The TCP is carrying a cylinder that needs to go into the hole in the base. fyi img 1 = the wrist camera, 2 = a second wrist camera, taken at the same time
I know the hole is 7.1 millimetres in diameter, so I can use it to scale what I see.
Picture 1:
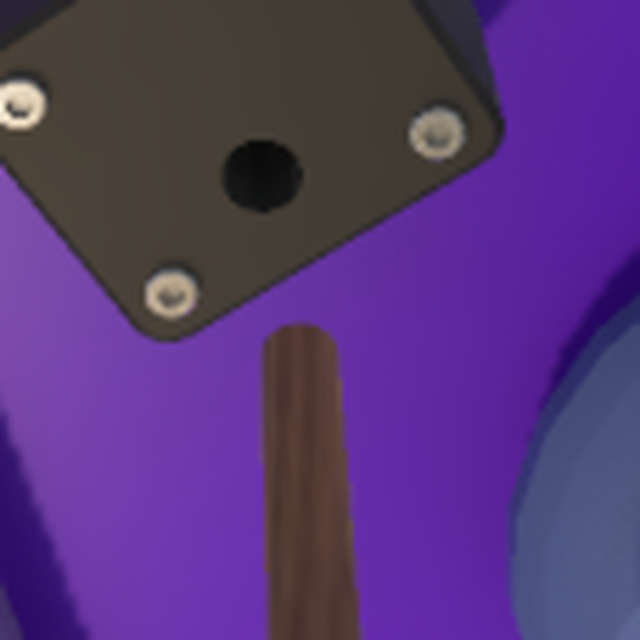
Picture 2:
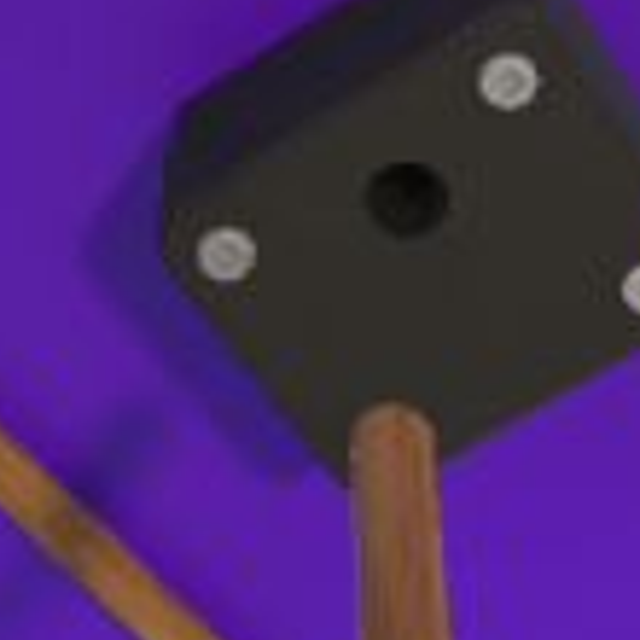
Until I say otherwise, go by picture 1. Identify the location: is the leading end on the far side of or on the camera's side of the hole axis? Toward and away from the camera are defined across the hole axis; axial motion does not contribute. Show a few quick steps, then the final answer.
Picture 1: leading end at (299, 352), hole at (261, 176)
Picture 2: leading end at (391, 436), hole at (406, 200)
Let g be the gap along the axis, d the offset away from picture 1's camera, and s the offset to the right in picture 1
s ≈ 2.4 mm
In picture 1 it looks 13.2 mm out along the axis: 0.42 g + 0.91 d - 0.01 s = 13.2
In picture 2 it looks 16.7 mm out along the axis: 0.4 g - 0.91 d - 0.04 s = 16.7
Solving: g = 36.6 mm, d = -2.4 mm
Answer: camera's side
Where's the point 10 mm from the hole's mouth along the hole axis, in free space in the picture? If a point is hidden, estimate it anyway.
(263, 226)
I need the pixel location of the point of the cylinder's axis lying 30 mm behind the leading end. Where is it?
(311, 580)
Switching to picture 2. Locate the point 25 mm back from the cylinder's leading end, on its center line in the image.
(402, 627)
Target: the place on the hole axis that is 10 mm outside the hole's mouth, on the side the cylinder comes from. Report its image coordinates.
(410, 250)
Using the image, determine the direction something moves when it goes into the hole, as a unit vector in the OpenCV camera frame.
[-0.02, -0.64, 0.76]
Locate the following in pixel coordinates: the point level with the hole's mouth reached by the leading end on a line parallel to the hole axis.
(379, 227)
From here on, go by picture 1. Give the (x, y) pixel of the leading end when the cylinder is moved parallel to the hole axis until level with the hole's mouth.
(288, 150)
